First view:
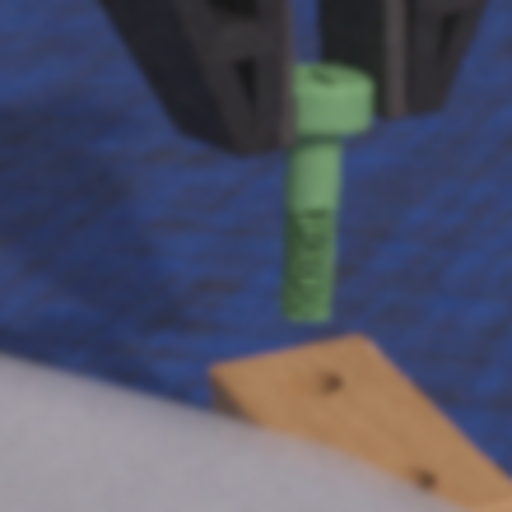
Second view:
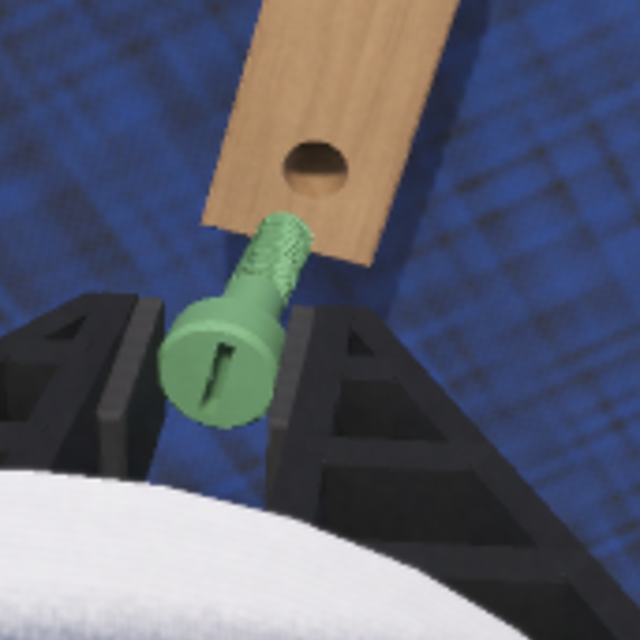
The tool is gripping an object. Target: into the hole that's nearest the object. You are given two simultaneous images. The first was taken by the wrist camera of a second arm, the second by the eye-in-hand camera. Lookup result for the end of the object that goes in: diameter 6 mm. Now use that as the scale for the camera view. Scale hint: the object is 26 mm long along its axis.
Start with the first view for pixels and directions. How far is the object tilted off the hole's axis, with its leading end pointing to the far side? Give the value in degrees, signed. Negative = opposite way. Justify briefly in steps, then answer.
Leading end at (304, 314)
20 mm back along its center line: (314, 132)
If it were straight, that would be at (292, 136)
The difference has a component of 4.8 px to the far side
At about 3.05 px/mm, that's 4.8 / 3.05 = 1.6 mm
Its back end leans asin(1.6 / 20) = 5° that way, so its leading end points to the near side
Answer: -5
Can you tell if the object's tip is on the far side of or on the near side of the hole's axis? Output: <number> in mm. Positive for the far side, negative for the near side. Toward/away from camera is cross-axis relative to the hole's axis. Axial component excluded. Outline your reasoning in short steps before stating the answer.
The first view: leading end at (304, 314), hole at (312, 383)
The second view: leading end at (284, 236), hole at (315, 170)
Let g be the gap along the axis, d the offset away from the first view's camera, and s the offset to the right in the first view
s ≈ -0.4 mm
In the first view it looks 7.7 mm out along the axis: 0.91 g + 0.42 d = 7.7
In the second view it looks 7.2 mm out along the axis: 0.47 g + 0.8 d - 0.39 s = 7.2
Solving: g = 6.0 mm, d = 5.3 mm
Answer: 5.3
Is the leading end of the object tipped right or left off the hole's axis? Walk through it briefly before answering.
Leading end at (304, 314)
20 mm back along its center line: (314, 132)
If it were straight, that would be at (292, 136)
The difference has a component of 22.1 px right
At about 9.47 px/mm, that's 22.1 / 9.47 = 2.3 mm
Its back end leans asin(2.3 / 20) = 7° that way, so its leading end points left
Answer: left
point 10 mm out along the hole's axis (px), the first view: (306, 298)
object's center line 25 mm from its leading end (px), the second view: (219, 373)
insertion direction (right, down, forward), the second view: [-0.07, -0.42, 0.90]
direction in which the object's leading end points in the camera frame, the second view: [0.07, -0.42, 0.91]
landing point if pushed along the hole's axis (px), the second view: (290, 207)
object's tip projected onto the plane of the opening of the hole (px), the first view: (307, 363)
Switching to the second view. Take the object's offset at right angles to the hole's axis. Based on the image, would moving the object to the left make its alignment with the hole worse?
Yes
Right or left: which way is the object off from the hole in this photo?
It's off to the left.
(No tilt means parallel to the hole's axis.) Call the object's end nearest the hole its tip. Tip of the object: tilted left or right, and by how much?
Right by 8°
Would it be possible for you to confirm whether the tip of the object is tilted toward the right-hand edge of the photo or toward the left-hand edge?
It is tilted toward the right-hand edge.
